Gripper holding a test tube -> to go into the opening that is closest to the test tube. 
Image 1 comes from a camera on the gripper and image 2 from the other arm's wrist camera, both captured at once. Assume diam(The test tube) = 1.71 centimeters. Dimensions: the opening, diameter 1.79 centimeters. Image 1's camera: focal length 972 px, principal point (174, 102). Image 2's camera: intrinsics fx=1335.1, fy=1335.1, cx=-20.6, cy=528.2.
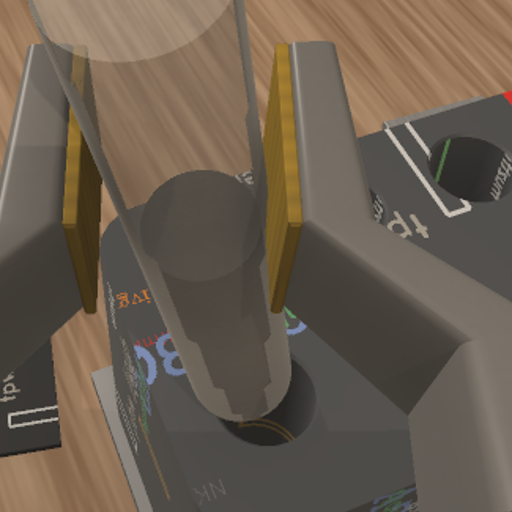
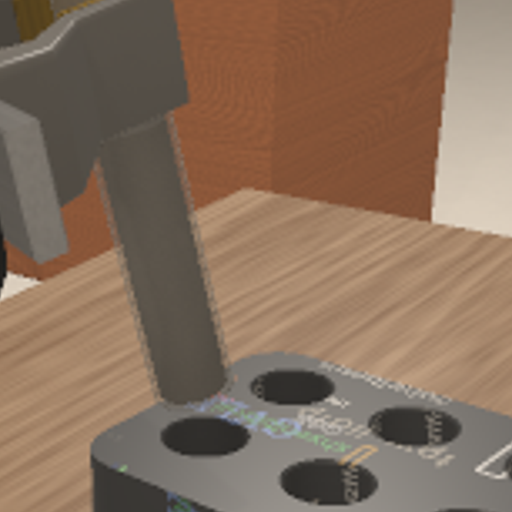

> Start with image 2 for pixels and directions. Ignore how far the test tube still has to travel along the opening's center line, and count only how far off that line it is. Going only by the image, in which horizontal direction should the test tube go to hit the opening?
Rightward

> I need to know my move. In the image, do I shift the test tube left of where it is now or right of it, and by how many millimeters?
Right of it, 2.2 mm

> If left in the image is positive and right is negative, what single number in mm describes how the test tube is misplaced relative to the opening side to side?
+2.2 mm

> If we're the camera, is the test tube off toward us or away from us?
away from us

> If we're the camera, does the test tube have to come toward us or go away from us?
toward us

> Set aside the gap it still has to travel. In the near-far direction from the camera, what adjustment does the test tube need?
Move it nearer the camera.

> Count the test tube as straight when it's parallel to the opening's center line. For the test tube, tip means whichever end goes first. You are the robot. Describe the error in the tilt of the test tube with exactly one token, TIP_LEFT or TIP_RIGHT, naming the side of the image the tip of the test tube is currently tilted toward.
TIP_RIGHT
